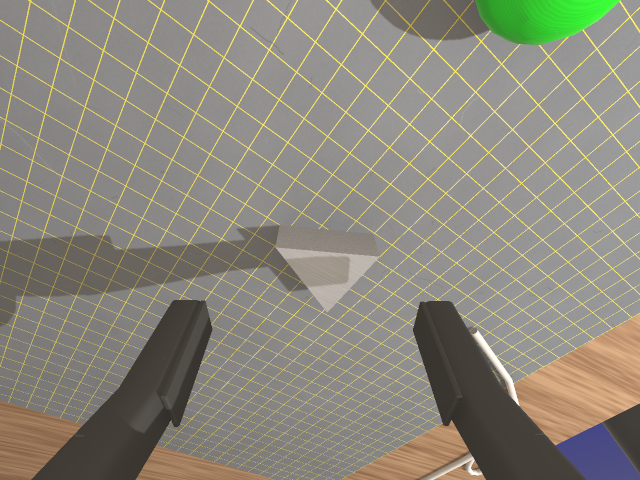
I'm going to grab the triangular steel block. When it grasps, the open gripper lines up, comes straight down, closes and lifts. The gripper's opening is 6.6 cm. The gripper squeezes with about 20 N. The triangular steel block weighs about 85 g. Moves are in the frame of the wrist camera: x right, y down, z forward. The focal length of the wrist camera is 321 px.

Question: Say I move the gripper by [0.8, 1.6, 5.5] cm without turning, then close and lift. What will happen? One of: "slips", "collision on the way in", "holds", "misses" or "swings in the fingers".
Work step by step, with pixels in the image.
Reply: Open fingertips: [265, 320] and [398, 321]
Their height above the table: 0.7 cm
Way in: clear.
Between the pads: nothing. They close 0.9 cm to the side of it.
Answer: misses

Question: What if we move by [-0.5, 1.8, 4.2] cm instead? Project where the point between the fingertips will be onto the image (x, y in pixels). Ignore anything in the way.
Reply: [303, 333]

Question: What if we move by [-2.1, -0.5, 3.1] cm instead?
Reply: [264, 285]

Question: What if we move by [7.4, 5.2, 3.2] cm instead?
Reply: [490, 421]
